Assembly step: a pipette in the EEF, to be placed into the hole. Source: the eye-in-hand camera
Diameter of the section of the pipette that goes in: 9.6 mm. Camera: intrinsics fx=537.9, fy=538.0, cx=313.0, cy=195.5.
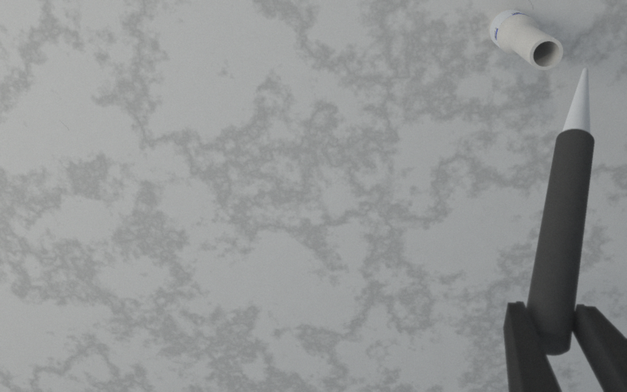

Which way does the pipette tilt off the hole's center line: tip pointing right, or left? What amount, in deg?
right, 17°
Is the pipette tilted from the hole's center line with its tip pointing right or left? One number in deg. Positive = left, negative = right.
-17
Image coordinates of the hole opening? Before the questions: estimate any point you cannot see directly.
(546, 54)
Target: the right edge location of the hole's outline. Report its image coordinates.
(559, 54)
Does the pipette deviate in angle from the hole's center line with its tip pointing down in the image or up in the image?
up
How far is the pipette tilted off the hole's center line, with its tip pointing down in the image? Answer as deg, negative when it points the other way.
-25
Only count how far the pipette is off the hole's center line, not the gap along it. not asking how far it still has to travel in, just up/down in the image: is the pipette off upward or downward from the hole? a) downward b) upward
b
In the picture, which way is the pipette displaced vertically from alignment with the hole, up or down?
Up
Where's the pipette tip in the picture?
(585, 70)
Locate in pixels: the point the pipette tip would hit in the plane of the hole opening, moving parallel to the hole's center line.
(550, 48)
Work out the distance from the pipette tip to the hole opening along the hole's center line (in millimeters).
43 mm
